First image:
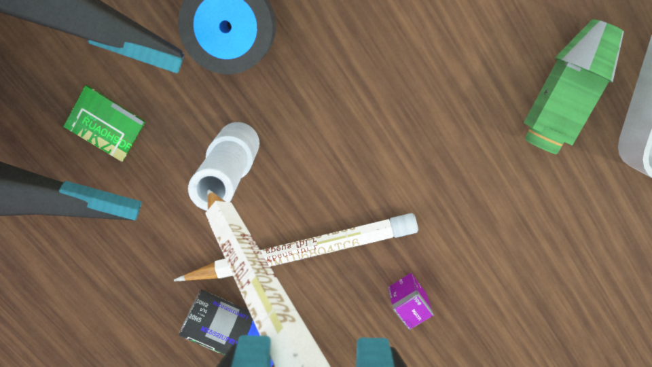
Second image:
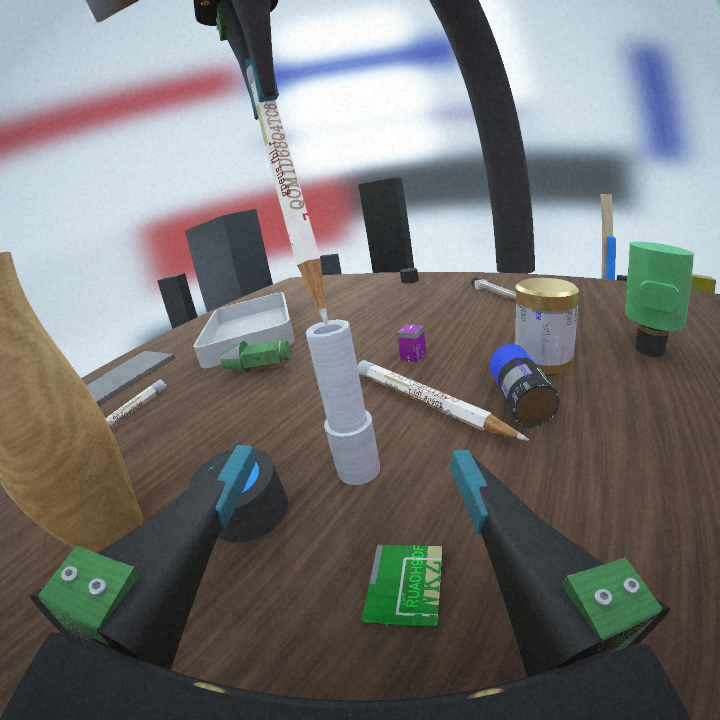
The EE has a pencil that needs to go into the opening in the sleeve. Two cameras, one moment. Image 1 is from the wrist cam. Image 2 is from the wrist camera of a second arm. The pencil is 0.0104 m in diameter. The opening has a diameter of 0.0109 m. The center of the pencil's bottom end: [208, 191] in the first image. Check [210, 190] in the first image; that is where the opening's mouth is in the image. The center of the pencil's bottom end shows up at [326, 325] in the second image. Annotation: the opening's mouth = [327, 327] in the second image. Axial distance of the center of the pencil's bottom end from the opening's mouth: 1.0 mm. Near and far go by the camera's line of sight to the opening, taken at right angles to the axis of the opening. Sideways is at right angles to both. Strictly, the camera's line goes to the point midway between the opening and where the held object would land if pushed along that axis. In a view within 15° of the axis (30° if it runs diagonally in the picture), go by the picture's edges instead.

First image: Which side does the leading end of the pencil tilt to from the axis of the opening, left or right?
left

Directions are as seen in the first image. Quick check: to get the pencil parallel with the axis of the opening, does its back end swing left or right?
left
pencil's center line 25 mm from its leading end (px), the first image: [221, 215]
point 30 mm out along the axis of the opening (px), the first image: [192, 221]
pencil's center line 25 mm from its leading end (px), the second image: [308, 261]
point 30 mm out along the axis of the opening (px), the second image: [311, 247]
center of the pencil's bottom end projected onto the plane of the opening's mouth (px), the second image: [327, 327]
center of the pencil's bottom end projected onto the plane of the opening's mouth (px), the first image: [209, 190]

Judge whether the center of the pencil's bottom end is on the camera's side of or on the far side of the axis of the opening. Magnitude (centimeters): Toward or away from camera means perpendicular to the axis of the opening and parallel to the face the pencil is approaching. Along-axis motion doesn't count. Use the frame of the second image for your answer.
0.0 cm
